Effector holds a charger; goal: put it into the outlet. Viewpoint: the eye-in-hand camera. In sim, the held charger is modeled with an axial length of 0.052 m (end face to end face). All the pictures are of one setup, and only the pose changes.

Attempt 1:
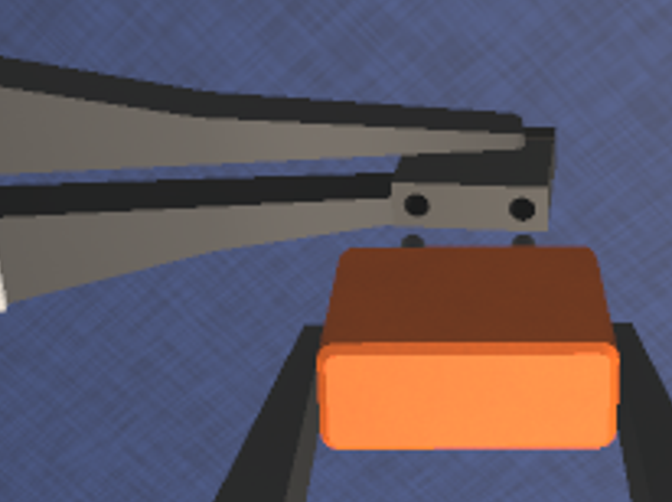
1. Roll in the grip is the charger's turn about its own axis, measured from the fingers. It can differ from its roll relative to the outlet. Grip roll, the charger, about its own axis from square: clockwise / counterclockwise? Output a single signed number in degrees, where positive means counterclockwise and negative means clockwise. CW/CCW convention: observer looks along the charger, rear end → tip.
0
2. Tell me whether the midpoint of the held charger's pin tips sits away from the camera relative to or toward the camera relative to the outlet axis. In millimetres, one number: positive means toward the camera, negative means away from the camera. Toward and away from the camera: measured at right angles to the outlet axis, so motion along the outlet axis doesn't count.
-1.2
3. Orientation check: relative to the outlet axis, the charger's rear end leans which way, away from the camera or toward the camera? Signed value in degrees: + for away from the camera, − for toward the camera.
-8
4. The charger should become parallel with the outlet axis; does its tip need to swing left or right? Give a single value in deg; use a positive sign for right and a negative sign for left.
5
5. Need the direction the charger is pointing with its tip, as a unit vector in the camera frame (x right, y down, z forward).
[-0.01, -0.36, 0.93]

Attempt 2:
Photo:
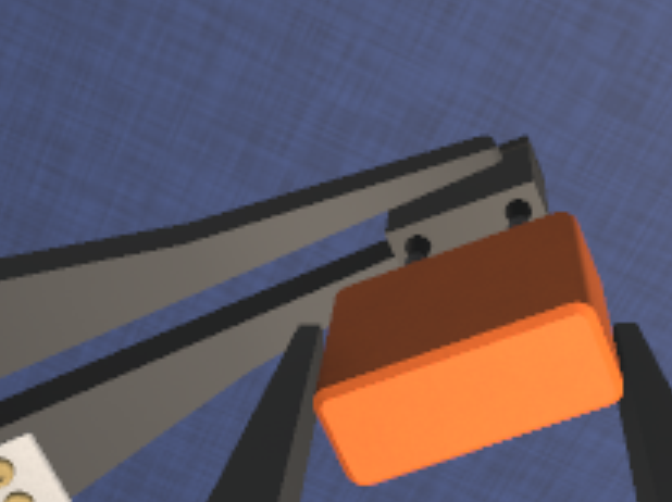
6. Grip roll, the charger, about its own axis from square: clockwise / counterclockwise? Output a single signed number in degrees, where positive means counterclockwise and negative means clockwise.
21
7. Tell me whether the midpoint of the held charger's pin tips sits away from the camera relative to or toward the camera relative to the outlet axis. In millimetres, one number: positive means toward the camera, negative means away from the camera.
-0.1
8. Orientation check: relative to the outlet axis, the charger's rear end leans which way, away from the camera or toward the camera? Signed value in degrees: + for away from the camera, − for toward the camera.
0
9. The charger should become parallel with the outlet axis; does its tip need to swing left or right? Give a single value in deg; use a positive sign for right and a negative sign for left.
0
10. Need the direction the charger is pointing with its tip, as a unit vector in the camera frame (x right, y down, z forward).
[-0.01, -0.36, 0.93]

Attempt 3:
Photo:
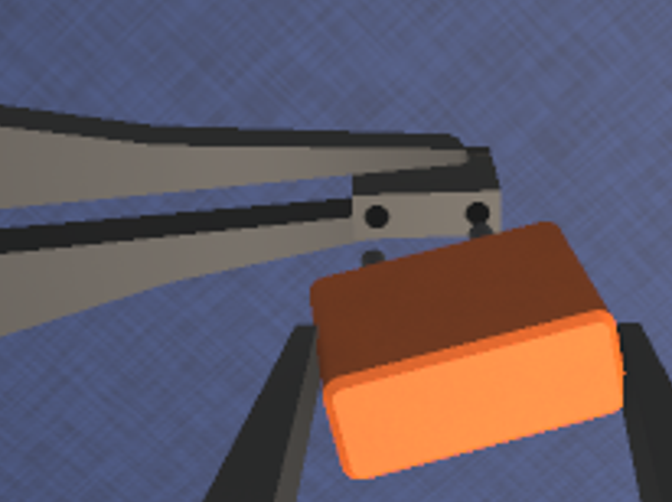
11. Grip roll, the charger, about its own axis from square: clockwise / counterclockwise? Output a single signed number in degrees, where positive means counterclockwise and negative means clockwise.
11
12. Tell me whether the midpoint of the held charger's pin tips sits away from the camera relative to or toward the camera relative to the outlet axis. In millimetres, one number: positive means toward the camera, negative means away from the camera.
3.6
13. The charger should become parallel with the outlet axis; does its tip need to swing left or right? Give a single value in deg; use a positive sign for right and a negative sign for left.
6
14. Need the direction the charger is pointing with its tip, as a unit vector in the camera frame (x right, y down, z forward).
[-0.18, -0.35, 0.92]

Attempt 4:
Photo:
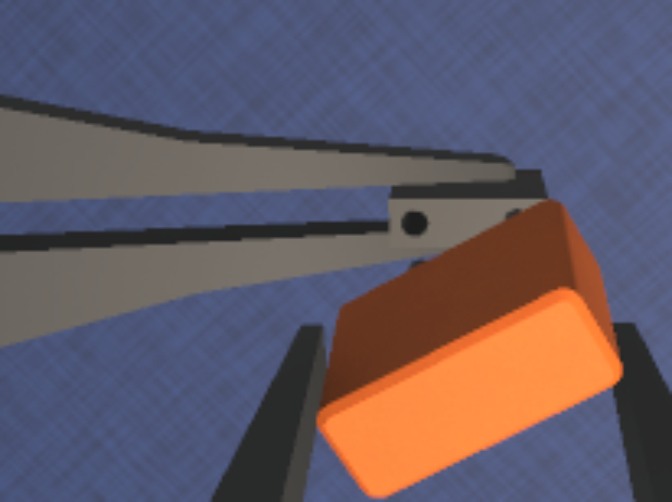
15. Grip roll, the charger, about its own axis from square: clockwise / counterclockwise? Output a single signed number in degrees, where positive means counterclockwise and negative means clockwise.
29
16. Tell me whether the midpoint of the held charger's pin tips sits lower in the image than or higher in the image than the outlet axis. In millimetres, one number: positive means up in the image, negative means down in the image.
-2.4
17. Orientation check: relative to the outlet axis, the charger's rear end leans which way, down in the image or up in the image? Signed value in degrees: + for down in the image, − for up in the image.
9
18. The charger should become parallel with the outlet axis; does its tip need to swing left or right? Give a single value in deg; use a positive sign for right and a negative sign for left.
0
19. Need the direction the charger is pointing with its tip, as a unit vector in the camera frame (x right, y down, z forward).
[-0.01, -0.36, 0.93]

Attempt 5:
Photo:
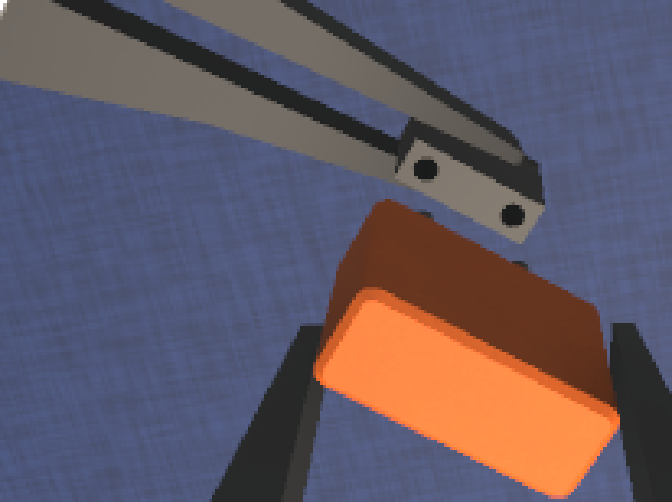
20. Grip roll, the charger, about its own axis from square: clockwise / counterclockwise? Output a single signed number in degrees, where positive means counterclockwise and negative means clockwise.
-30
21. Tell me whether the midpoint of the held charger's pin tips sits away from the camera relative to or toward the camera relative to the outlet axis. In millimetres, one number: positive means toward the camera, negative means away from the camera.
0.0
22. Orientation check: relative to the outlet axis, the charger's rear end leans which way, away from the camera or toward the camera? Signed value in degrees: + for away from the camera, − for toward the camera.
0
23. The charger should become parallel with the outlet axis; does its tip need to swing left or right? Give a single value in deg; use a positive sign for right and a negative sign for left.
0
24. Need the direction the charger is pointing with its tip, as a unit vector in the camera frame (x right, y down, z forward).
[0.00, -0.35, 0.94]

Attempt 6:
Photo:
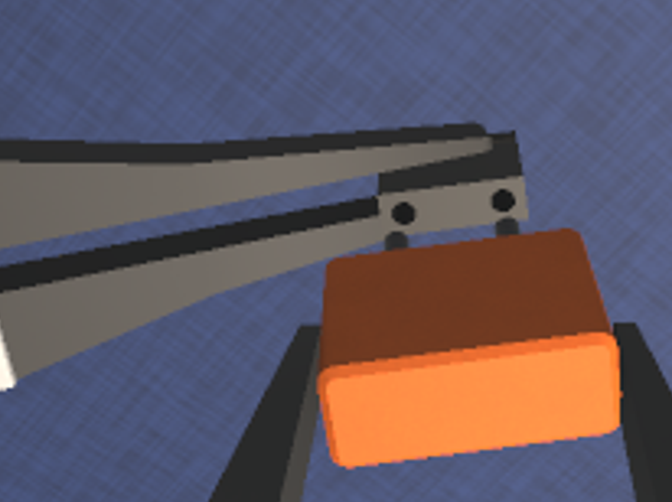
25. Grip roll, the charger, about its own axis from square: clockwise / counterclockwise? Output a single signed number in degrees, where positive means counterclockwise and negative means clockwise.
6
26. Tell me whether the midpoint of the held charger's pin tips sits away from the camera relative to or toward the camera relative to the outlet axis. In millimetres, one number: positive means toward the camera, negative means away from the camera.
5.8
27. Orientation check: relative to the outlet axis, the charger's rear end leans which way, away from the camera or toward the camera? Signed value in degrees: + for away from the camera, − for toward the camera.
2
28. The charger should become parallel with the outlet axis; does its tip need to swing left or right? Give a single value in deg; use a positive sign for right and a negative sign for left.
2
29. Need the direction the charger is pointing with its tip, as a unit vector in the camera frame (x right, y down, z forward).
[-0.07, -0.41, 0.91]

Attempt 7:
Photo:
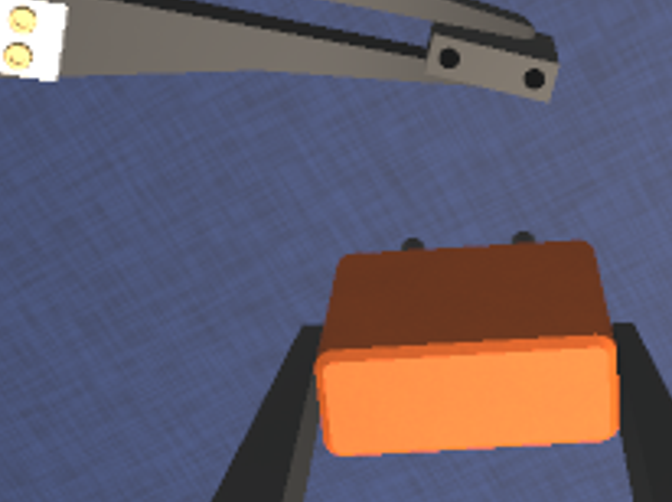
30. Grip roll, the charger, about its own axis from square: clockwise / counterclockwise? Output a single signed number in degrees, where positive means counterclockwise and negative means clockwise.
3
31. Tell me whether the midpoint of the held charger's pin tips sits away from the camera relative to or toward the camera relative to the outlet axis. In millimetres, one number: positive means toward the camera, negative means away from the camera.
-12.3
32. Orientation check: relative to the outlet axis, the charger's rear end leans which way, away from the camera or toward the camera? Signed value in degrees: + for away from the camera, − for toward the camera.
0
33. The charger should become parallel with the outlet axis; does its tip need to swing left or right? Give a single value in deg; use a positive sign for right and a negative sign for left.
0
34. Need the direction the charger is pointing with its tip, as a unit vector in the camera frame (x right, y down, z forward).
[-0.01, -0.36, 0.93]
